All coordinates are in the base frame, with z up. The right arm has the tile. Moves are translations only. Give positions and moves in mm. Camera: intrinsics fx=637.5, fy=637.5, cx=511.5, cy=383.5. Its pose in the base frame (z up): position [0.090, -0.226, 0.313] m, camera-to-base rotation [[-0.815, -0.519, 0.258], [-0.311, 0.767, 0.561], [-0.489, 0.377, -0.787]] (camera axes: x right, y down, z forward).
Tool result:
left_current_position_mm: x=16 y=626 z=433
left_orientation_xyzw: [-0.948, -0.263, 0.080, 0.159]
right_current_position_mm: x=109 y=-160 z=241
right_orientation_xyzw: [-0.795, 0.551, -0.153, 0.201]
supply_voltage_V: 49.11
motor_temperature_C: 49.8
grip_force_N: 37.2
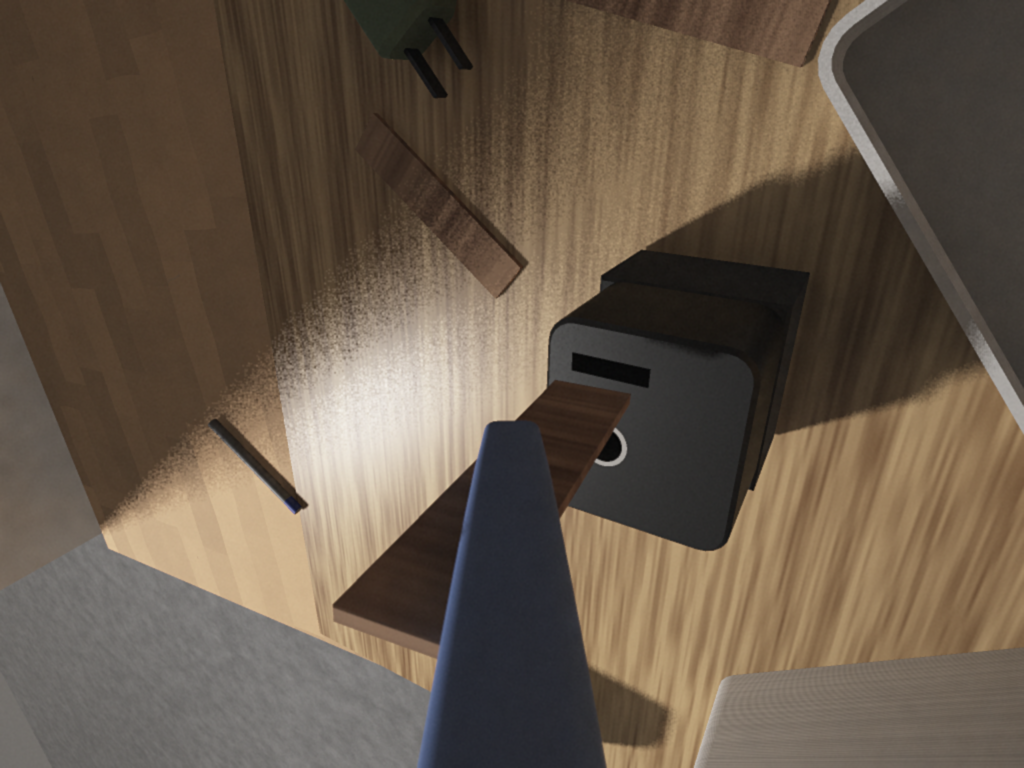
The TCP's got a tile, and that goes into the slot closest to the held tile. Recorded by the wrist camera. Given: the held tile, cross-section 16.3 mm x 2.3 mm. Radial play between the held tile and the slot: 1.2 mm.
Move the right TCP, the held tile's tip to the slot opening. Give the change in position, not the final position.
x=1 y=0 z=-12
